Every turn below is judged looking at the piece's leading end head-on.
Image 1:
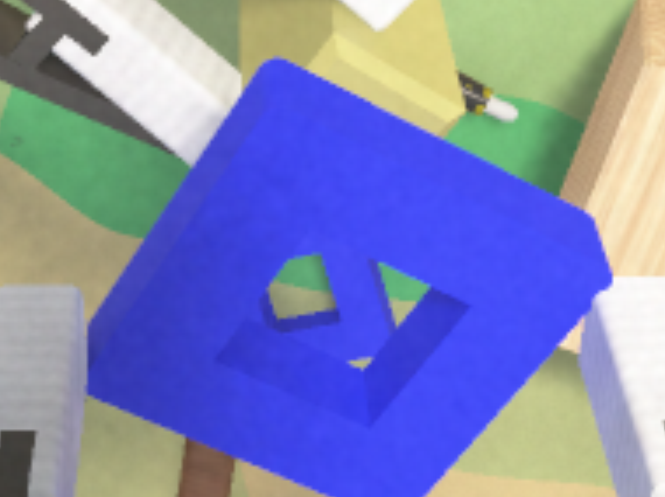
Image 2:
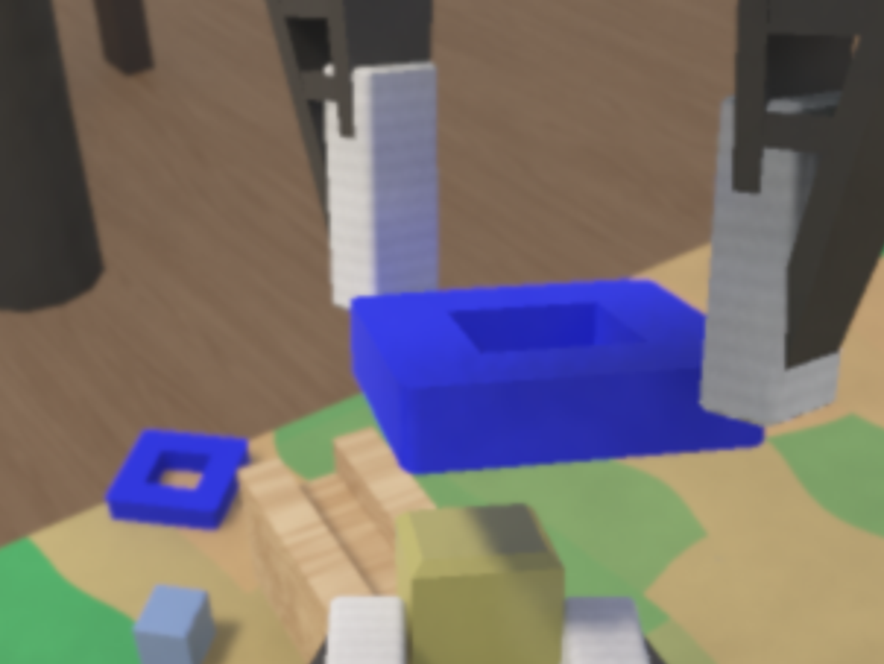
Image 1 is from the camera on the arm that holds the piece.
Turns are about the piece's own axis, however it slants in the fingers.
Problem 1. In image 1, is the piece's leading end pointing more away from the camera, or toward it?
away
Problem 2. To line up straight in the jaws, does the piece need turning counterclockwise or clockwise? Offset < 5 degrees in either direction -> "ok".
clockwise
